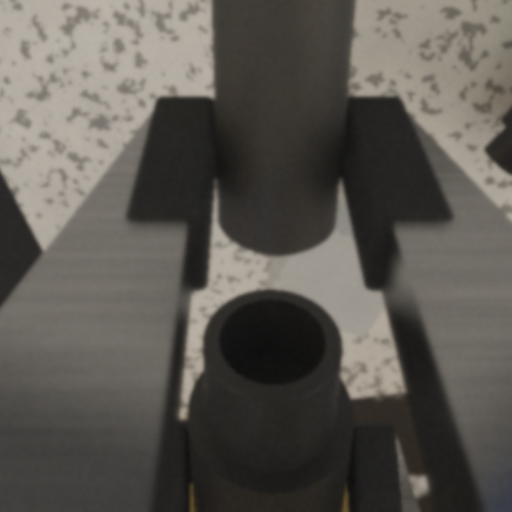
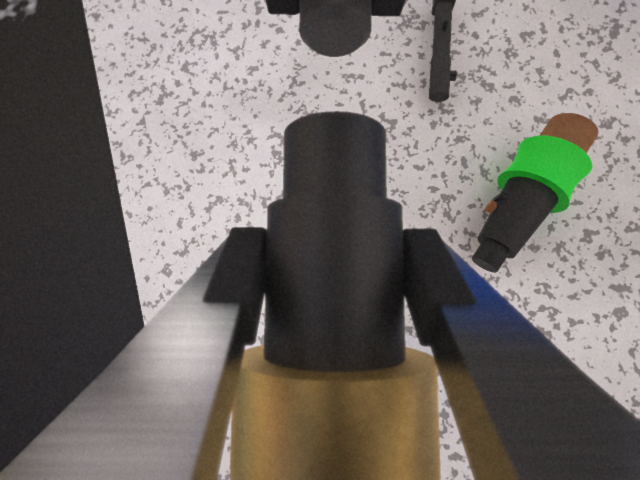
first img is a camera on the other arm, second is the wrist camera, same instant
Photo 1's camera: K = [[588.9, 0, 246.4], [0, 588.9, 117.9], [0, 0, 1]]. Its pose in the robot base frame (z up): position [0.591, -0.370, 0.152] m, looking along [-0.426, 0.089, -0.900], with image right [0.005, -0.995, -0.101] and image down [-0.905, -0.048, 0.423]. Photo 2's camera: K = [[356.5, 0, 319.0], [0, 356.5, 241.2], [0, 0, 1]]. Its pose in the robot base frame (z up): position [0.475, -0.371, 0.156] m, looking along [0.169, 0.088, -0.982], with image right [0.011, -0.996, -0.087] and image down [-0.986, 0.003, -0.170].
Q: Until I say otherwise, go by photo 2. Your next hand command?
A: It's lined up and straight, so slide it straight on.
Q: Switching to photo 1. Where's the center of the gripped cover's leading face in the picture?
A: (272, 338)
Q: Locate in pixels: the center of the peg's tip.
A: (276, 225)
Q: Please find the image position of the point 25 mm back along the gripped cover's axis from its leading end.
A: (269, 431)
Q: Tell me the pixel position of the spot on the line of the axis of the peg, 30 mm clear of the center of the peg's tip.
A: (272, 362)
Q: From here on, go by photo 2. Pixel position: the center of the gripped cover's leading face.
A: (334, 134)
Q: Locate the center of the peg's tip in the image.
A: (335, 39)
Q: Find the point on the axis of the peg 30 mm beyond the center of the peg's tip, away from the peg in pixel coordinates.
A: (334, 157)
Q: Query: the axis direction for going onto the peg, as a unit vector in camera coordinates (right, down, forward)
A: [0.01, -0.99, 0.12]
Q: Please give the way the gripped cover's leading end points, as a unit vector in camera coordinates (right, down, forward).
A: [0.01, -0.99, 0.12]
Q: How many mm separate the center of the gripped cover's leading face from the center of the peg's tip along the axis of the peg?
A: 24 mm
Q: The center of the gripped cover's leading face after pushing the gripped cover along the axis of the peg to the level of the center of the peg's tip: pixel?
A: (334, 39)
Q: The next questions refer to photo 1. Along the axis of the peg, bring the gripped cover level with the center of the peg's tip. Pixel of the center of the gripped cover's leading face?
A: (275, 225)
